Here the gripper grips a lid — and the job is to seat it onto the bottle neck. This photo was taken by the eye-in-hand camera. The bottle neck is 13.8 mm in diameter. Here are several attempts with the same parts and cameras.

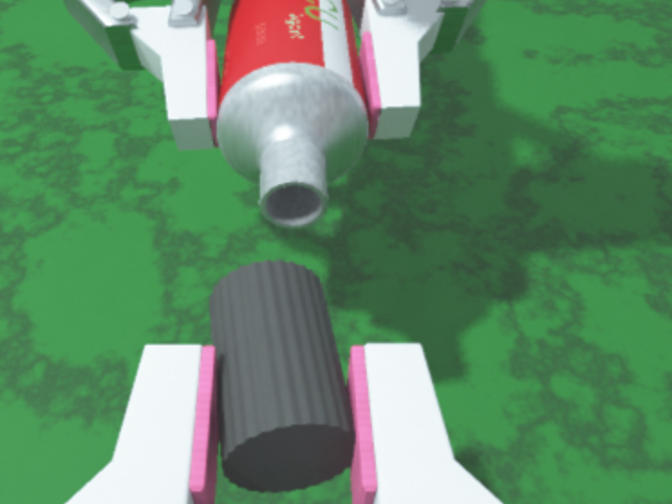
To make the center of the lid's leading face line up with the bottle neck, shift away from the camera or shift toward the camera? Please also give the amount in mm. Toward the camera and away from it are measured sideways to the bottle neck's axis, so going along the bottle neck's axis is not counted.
0 mm
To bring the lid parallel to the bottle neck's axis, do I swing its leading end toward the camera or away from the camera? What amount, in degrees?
0°
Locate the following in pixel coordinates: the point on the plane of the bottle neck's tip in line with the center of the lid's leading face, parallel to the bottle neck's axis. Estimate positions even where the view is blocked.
[268, 205]

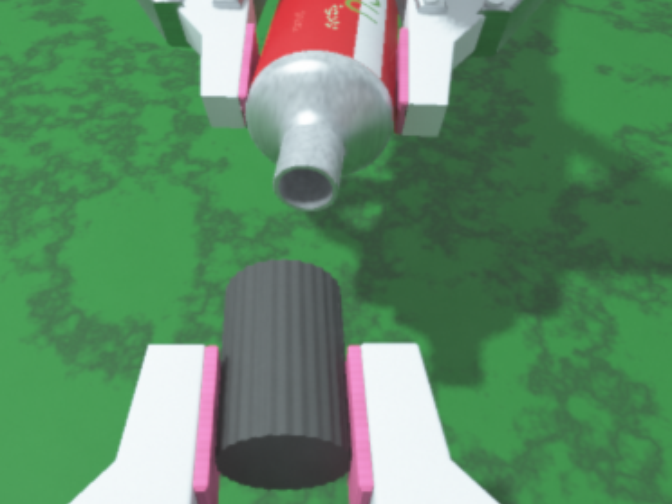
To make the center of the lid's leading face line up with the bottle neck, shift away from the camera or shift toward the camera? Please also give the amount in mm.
away, 2 mm
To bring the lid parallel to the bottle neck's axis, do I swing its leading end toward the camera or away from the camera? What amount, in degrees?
away, 2°
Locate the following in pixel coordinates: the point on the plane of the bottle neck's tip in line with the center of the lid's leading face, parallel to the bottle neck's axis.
[304, 183]

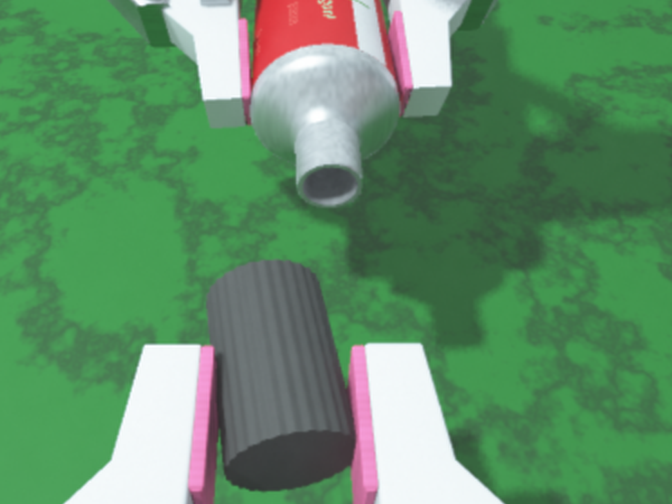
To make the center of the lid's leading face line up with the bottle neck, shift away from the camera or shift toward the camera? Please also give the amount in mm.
away, 3 mm
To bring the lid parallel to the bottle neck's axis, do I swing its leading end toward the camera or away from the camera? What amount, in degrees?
0°
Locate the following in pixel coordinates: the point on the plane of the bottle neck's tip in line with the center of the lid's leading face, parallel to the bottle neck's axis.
[265, 179]

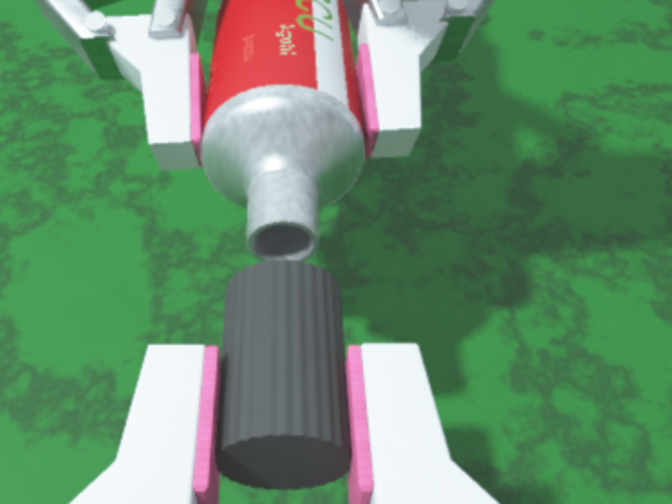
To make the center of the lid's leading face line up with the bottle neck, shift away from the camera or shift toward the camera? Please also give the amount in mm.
0 mm
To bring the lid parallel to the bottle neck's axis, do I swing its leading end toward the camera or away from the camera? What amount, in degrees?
0°
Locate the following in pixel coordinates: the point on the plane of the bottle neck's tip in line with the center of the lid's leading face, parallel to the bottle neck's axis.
[283, 244]

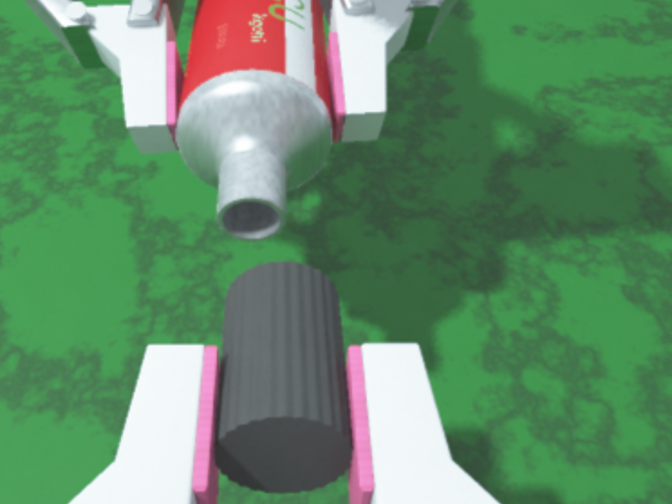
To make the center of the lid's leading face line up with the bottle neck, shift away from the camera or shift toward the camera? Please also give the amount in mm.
0 mm
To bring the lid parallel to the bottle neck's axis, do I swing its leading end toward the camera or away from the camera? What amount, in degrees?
toward, 8°
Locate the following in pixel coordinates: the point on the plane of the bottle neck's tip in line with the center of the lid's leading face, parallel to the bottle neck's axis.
[282, 220]

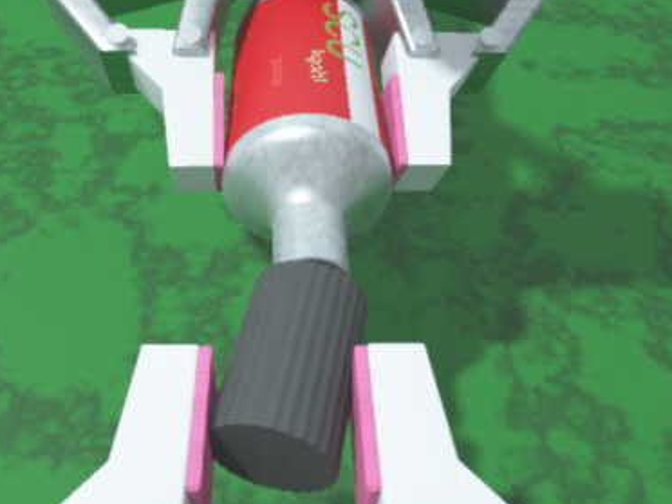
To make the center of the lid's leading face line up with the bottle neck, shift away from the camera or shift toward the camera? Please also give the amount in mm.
0 mm
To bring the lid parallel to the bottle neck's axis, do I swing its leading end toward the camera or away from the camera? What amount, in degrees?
toward, 2°
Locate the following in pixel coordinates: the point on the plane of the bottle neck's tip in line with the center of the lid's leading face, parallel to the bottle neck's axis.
[310, 281]

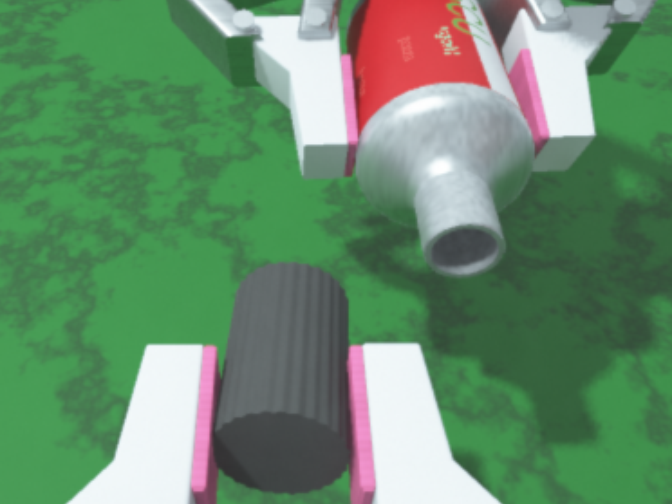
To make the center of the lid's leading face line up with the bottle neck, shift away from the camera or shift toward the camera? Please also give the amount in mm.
toward, 6 mm
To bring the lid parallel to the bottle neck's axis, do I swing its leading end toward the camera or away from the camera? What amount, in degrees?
toward, 5°
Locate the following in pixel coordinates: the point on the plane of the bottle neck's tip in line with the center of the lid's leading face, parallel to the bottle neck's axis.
[292, 288]

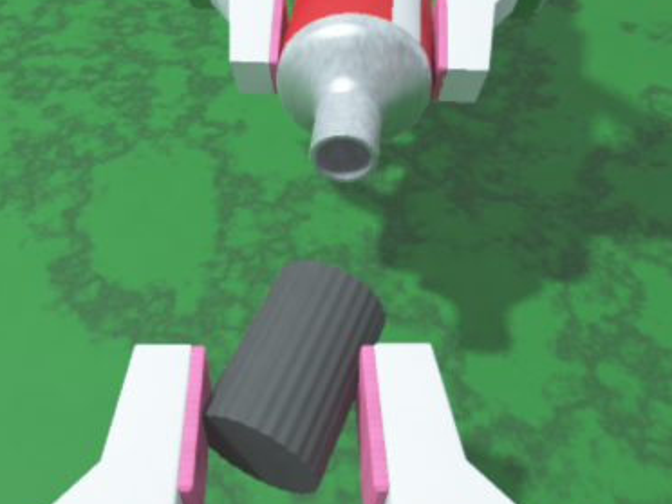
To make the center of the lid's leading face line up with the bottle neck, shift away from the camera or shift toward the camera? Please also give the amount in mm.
toward, 4 mm
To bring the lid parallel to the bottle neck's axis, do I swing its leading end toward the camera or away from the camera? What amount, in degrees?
away, 2°
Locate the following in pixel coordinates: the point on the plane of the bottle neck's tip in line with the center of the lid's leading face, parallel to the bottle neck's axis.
[345, 175]
